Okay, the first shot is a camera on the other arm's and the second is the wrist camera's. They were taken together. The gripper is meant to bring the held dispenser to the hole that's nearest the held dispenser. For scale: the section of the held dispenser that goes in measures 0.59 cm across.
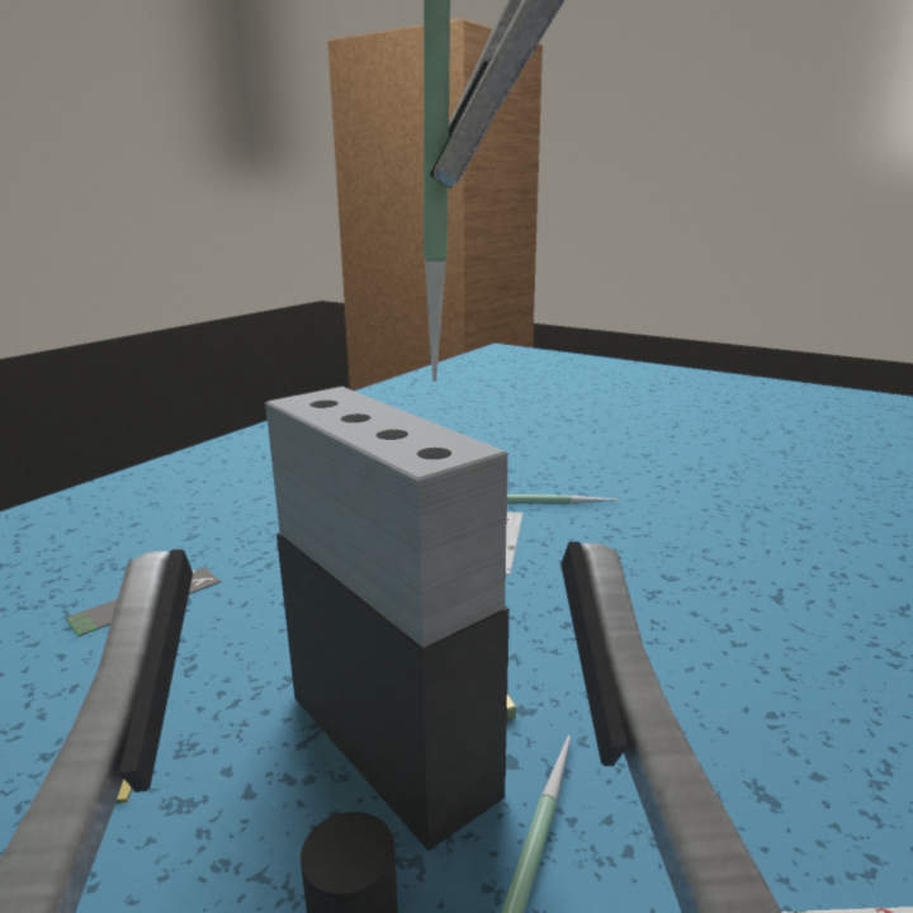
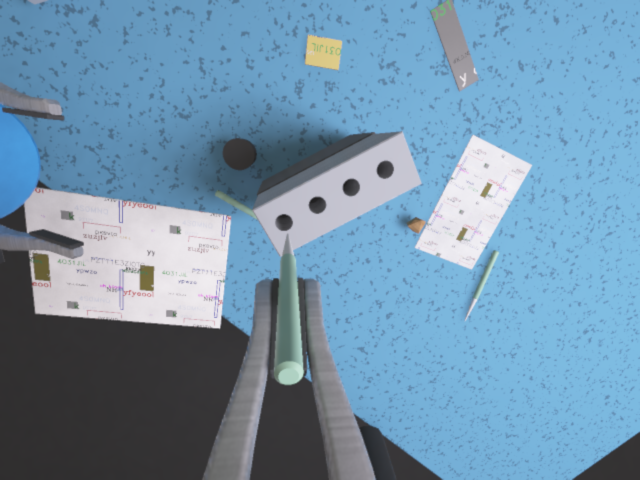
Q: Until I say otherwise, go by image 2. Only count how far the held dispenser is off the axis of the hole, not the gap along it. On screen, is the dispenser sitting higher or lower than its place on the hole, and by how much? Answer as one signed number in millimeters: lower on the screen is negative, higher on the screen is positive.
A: -0.8 mm
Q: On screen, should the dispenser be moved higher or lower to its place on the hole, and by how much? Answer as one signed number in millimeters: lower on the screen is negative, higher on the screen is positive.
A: +0.8 mm
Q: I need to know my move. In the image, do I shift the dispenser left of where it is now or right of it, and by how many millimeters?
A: Left of it, 1.8 mm
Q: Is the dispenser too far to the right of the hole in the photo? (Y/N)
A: Y
